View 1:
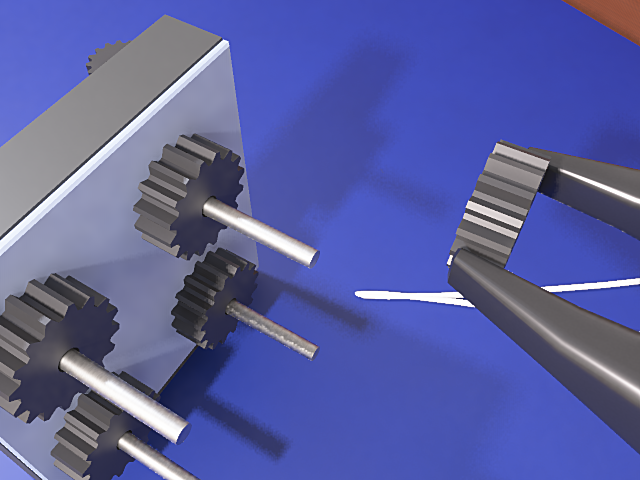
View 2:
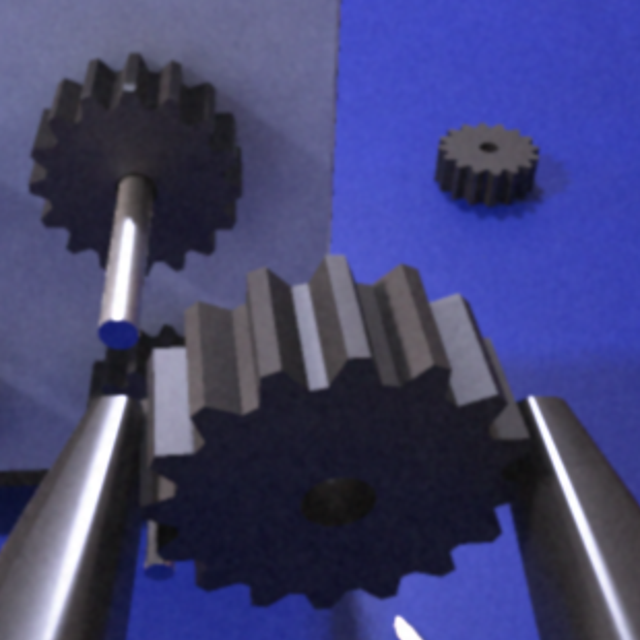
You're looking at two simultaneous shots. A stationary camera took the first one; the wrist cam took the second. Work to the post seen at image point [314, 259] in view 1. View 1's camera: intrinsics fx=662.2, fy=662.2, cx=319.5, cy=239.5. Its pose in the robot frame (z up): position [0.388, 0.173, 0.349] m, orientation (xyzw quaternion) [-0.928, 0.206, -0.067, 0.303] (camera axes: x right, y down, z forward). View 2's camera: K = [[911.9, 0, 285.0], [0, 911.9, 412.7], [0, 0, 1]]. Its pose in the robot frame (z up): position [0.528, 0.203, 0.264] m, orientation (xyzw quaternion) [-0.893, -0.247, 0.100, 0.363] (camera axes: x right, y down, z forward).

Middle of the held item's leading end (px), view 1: x=474, y=204
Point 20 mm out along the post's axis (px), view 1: x=364, y=285
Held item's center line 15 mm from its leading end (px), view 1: x=518, y=221
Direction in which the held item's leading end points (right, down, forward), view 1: [-0.88, -0.38, 0.27]
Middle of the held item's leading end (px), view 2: x=319, y=400
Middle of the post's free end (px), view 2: x=118, y=334
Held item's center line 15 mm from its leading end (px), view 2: x=336, y=492
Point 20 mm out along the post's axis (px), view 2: x=107, y=416
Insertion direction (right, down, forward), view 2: [-0.04, -0.72, 0.70]
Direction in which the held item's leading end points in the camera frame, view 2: [-0.11, -0.72, 0.69]
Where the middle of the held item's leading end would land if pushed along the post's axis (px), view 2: x=300, y=214
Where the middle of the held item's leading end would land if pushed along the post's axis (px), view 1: x=362, y=155
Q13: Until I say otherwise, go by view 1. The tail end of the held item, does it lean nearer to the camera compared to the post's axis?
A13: No
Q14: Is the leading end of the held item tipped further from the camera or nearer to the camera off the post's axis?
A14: Nearer
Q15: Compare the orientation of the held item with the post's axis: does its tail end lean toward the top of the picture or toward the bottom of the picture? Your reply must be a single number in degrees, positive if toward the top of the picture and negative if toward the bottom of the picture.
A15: 2.8
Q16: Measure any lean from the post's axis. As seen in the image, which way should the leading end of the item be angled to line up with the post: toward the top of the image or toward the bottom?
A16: top
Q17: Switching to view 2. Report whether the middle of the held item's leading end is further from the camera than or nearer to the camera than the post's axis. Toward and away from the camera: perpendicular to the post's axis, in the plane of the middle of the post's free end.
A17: Nearer
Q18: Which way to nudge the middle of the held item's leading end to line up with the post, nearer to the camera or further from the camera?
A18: Further
